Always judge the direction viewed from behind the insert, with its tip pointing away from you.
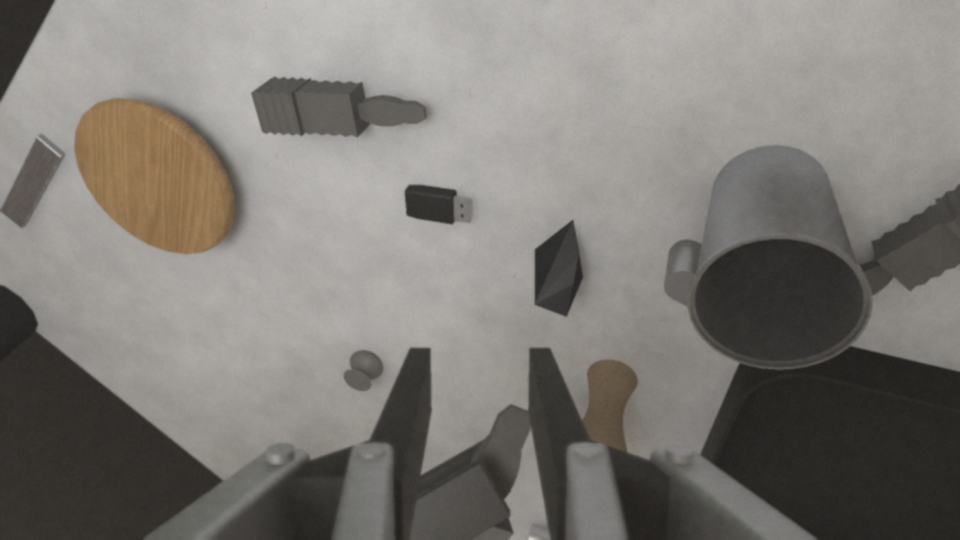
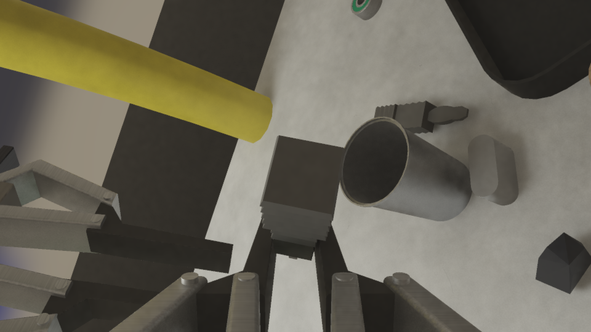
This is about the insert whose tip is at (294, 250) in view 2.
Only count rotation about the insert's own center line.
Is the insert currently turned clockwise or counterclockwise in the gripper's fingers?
Clockwise

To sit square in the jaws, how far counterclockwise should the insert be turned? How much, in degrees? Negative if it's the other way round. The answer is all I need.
11
